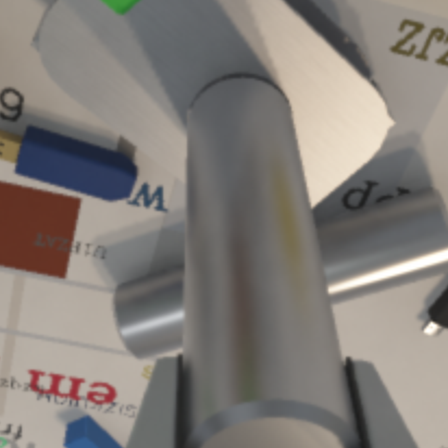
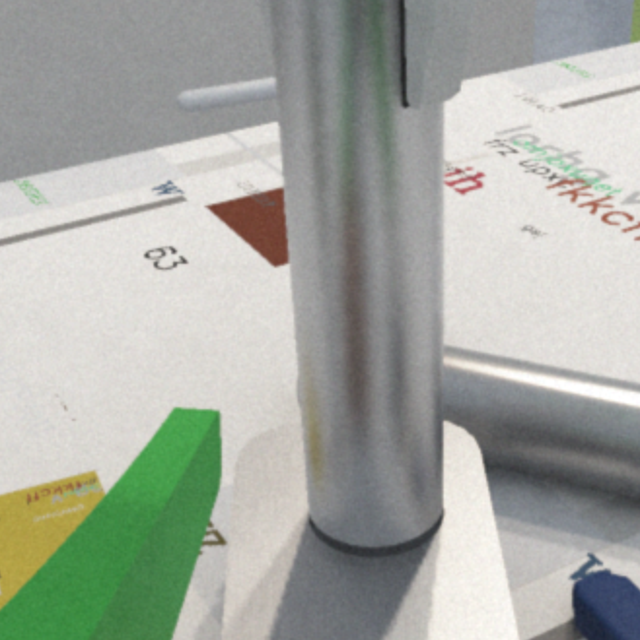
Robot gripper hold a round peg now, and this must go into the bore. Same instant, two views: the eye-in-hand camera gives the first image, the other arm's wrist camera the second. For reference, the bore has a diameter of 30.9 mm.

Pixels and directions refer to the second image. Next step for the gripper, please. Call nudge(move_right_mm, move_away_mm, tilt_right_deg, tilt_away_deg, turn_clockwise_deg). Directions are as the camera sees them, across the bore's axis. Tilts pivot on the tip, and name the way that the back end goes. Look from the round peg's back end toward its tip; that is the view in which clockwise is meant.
nudge(0.0, 0.1, 0, 0, 0)
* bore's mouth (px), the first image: (239, 122)
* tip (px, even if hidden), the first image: (239, 124)
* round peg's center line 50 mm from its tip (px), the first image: (248, 222)
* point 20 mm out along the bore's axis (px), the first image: (242, 157)
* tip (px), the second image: (376, 509)
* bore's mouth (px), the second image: (376, 512)
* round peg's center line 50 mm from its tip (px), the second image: (369, 318)
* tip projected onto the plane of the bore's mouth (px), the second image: (376, 512)
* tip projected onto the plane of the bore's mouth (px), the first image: (239, 122)
